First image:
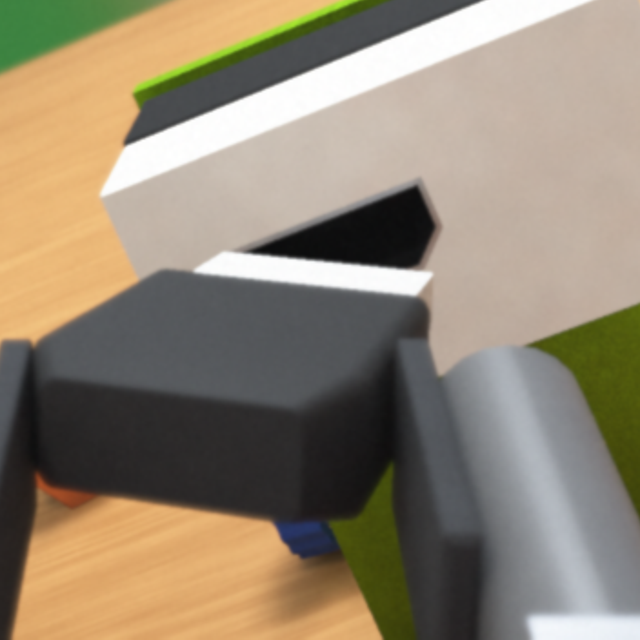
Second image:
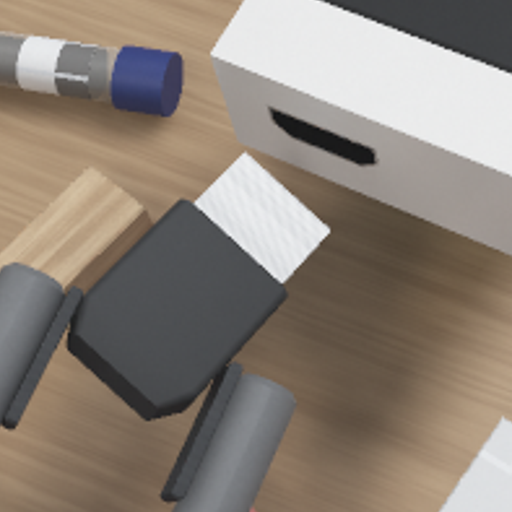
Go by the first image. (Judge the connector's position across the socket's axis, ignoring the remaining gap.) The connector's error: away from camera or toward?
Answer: Toward the camera.
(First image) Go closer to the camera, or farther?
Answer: Farther.
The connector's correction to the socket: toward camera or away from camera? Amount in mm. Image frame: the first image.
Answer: Away from camera, 0.7 mm.
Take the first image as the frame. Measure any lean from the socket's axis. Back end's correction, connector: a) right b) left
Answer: a
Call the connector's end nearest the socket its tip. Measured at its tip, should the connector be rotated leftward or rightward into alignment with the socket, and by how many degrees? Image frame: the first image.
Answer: Leftward, 12°
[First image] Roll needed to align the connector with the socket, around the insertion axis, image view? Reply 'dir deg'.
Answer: ccw 24
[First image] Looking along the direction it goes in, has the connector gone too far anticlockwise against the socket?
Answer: No
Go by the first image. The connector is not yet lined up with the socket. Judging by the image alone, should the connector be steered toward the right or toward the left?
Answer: Toward the right
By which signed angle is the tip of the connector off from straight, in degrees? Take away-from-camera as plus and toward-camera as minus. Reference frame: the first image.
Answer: +9°
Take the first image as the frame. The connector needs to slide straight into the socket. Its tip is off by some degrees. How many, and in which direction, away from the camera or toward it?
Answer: 9 degrees, away from the camera.
